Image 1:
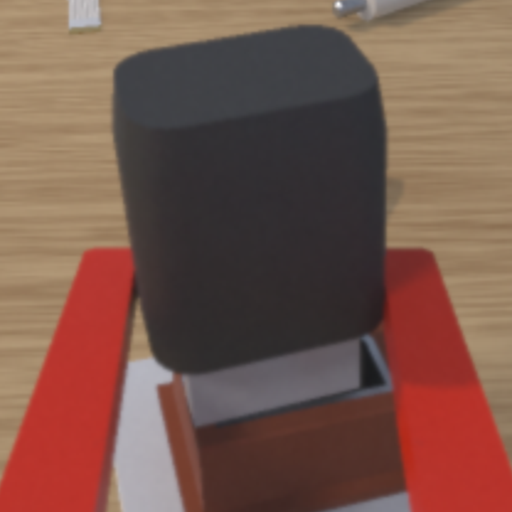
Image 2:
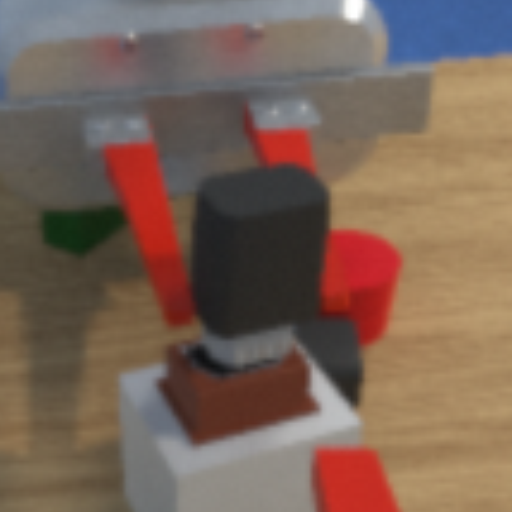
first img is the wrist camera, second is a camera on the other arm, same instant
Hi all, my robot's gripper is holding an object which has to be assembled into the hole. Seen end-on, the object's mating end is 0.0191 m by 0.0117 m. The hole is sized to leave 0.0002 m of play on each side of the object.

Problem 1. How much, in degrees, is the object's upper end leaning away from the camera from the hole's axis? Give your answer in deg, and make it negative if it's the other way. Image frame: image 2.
-1.0
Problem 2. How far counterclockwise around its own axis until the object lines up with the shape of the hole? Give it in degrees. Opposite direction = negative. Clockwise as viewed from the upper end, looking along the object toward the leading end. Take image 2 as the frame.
-0.3
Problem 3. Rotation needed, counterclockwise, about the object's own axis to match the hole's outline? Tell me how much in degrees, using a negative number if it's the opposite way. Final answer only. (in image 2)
-0.3
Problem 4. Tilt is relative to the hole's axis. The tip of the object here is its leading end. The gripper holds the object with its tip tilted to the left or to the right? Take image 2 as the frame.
The tip is tilted to the left.
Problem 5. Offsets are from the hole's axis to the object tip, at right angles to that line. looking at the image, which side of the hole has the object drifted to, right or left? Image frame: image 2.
right
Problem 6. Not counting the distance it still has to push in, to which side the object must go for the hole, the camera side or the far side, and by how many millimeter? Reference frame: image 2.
To the camera side, 2.3 mm.
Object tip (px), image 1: (264, 372)
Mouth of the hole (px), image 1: (291, 364)
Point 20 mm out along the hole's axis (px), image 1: (291, 232)
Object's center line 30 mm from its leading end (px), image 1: (249, 156)
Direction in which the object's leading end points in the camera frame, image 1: [0.06, 0.85, 0.52]
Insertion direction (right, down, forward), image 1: [0.02, 0.84, 0.54]
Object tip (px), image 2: (250, 345)
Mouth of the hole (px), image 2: (237, 353)
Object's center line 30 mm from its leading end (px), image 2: (260, 229)
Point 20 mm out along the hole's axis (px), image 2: (238, 277)
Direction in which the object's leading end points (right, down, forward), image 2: [-0.01, 0.79, 0.61]
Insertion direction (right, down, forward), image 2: [0.03, 0.81, 0.59]
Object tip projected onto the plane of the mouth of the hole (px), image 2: (250, 347)
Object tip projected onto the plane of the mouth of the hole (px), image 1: (265, 375)
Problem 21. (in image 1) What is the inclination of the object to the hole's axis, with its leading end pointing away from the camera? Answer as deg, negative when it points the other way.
-1.5
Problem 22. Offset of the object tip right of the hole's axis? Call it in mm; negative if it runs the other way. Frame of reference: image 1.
-3.2
